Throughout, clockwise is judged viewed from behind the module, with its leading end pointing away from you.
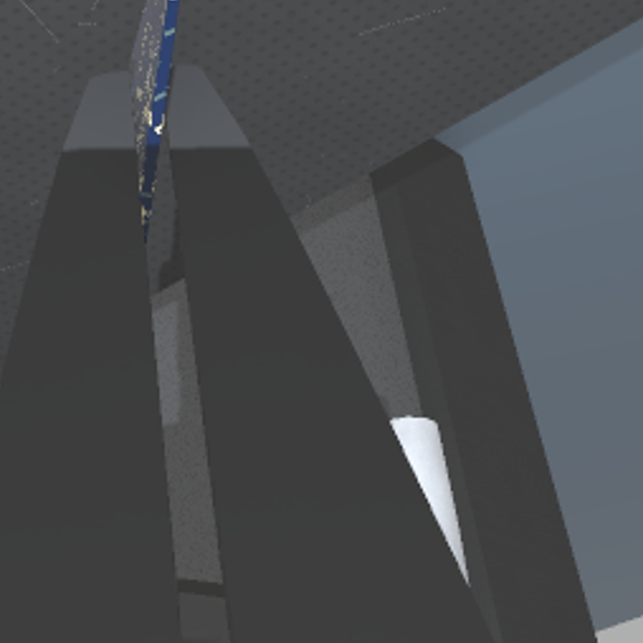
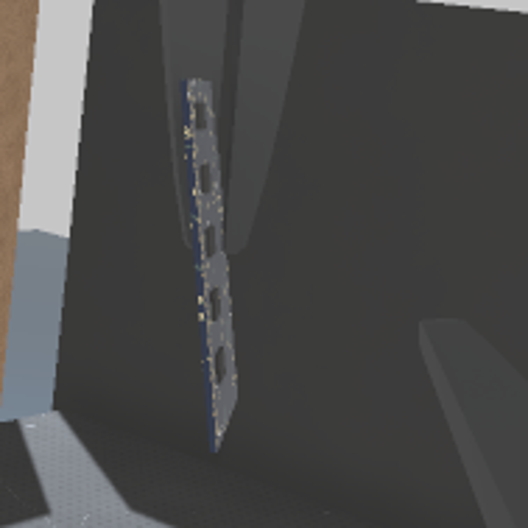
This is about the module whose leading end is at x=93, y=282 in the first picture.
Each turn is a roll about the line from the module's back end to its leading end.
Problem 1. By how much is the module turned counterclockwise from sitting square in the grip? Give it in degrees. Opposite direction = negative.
-11.4

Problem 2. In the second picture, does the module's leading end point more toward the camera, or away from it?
Toward

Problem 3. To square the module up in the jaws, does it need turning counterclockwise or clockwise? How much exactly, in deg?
11.4° counterclockwise
